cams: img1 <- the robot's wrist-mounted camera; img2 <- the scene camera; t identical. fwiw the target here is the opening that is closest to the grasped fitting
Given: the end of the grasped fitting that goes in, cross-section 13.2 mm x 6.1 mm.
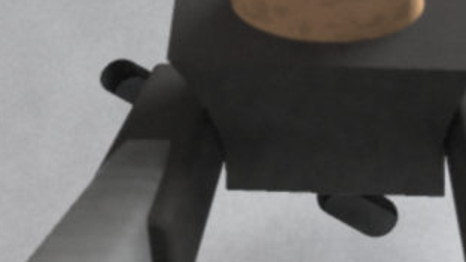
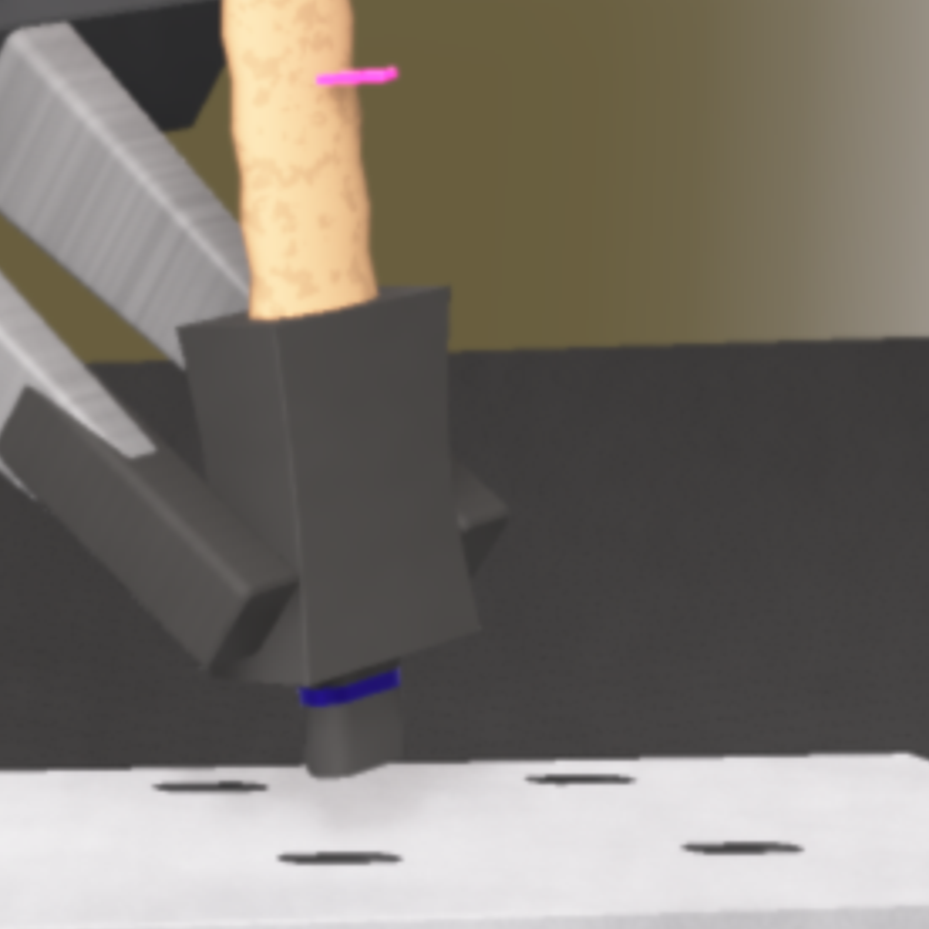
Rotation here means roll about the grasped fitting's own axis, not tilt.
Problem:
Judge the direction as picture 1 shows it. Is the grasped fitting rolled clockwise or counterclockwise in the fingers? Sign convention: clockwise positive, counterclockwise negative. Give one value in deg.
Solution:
1.9
